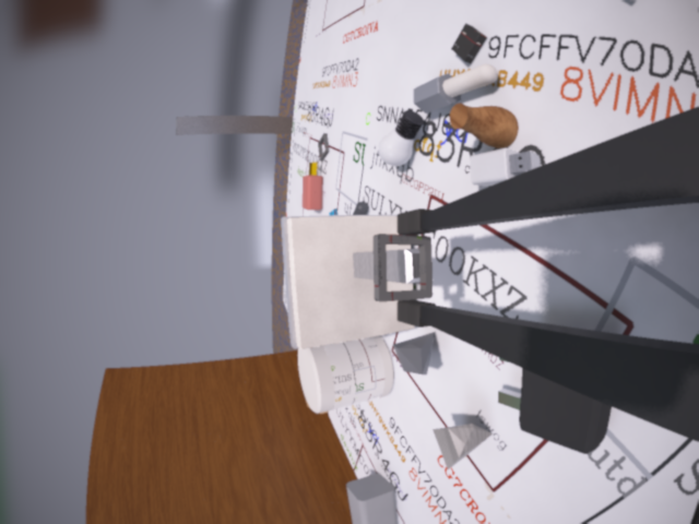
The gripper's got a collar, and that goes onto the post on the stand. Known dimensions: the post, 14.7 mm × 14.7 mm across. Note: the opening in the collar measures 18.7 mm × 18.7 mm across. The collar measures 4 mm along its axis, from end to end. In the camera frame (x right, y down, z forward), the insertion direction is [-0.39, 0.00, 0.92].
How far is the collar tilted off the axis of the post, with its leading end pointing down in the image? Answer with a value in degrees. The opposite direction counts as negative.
+3
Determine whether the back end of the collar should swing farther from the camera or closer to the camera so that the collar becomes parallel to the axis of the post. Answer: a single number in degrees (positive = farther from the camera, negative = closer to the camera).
-1
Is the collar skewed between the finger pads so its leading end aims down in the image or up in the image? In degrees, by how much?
Down, 2 degrees
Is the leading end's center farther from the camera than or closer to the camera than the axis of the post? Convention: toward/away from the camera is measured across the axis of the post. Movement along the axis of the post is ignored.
Closer
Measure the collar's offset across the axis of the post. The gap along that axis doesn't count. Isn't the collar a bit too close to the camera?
Yes
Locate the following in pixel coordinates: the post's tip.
(422, 265)
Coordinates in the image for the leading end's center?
(401, 267)
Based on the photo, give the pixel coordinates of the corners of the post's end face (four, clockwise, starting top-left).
(411, 253), (431, 252), (432, 276), (412, 278)
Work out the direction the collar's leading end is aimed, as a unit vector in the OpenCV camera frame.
[-0.40, 0.04, 0.92]
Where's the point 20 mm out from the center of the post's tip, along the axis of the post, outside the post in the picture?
(452, 265)
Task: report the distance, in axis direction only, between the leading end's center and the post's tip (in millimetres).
2.1 mm
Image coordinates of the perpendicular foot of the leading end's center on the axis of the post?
(424, 265)
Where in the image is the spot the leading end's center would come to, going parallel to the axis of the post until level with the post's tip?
(398, 267)
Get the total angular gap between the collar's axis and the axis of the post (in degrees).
3 degrees
